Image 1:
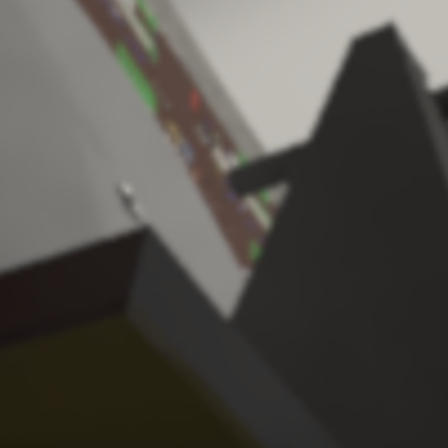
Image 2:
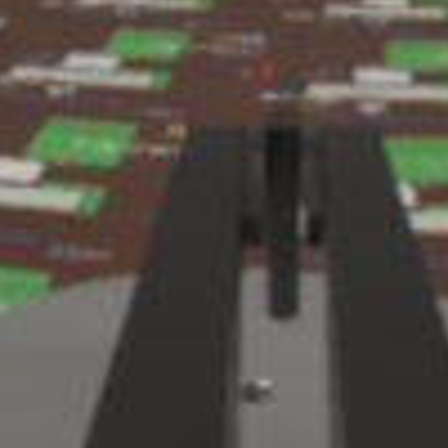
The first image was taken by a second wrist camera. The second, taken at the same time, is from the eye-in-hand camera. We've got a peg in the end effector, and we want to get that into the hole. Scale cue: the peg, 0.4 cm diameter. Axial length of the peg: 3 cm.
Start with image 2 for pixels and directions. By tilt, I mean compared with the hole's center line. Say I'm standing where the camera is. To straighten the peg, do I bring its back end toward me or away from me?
Away

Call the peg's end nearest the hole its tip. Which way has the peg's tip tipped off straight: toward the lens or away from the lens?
Away from the lens, by 15°.
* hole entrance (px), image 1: (129, 203)
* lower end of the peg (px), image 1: (232, 184)
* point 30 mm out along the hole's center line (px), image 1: (358, 85)
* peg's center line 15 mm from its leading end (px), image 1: (348, 142)
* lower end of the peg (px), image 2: (283, 313)
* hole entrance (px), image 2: (250, 391)
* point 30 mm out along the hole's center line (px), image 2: (252, 173)
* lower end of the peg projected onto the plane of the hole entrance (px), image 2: (282, 392)
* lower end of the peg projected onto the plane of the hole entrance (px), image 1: (147, 227)
